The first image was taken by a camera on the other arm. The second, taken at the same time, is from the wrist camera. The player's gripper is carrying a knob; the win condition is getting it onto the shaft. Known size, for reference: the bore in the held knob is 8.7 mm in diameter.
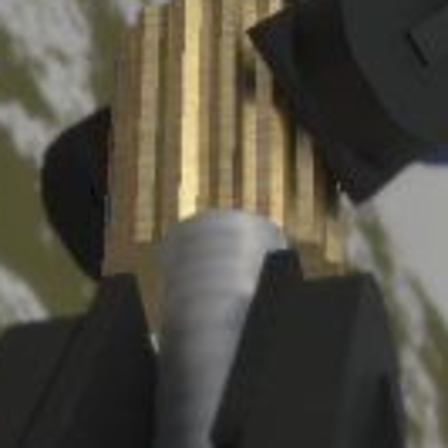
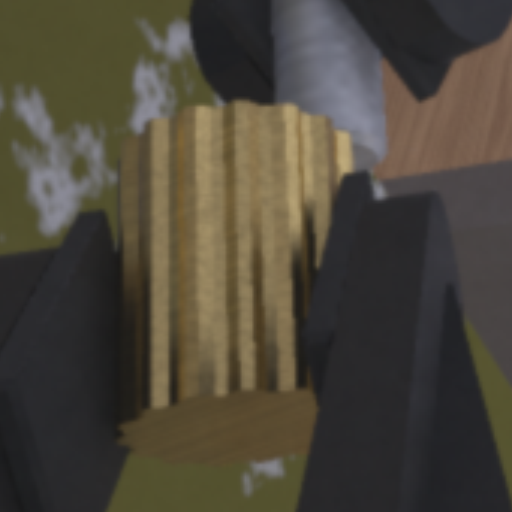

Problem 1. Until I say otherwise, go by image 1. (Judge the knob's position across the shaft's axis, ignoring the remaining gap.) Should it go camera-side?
Yes.
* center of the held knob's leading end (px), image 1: (225, 286)
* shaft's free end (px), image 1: (224, 235)
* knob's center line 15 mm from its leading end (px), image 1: (227, 117)
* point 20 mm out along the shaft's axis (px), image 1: (226, 8)
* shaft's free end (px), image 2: (333, 161)
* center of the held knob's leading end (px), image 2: (237, 153)
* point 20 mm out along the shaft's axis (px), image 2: (346, 410)
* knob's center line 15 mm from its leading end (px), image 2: (242, 345)
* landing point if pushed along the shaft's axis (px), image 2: (237, 139)
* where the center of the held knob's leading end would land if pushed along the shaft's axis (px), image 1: (225, 300)
